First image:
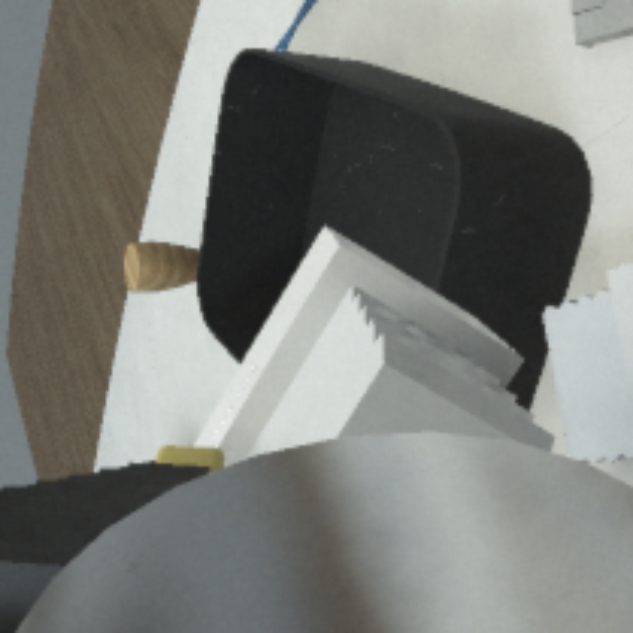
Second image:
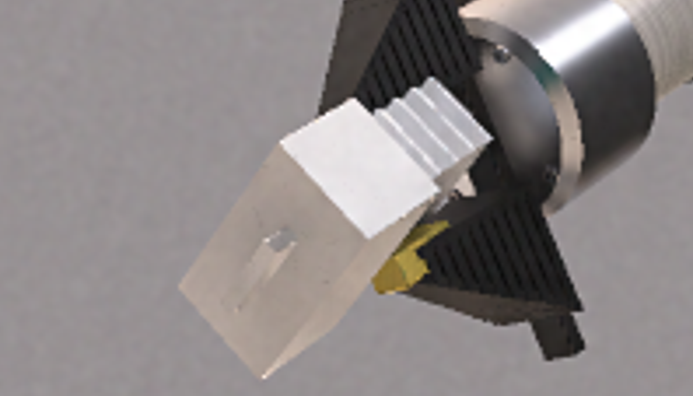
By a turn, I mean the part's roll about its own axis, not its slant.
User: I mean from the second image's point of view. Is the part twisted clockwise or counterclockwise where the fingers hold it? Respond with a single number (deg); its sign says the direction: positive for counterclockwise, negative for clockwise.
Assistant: 27.9
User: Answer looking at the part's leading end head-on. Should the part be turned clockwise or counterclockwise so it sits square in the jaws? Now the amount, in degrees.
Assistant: clockwise, 27.9°
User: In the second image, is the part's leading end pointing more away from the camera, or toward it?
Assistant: toward
